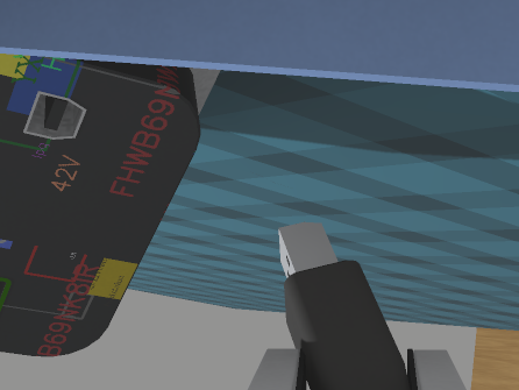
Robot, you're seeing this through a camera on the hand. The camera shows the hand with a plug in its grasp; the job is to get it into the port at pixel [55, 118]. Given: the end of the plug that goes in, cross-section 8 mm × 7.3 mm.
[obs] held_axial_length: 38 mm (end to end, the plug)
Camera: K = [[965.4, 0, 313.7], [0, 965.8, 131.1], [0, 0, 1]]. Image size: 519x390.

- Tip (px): [300, 238]
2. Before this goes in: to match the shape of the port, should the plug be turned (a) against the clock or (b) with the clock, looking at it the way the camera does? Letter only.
b
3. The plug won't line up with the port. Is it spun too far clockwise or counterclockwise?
It's spun 26.9° too far counterclockwise.
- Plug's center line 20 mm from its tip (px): [337, 330]
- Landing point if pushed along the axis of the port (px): [282, 161]
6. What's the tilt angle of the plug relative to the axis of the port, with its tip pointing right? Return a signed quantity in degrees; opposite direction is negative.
-6.6
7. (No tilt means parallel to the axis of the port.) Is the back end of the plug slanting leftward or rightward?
It slants rightward.
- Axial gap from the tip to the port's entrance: 19.6 mm
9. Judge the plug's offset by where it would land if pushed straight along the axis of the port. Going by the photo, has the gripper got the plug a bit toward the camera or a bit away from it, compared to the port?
A bit away from the camera, 15.2 mm.
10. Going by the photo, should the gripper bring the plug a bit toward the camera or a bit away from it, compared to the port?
A bit toward the camera, 15.2 mm.
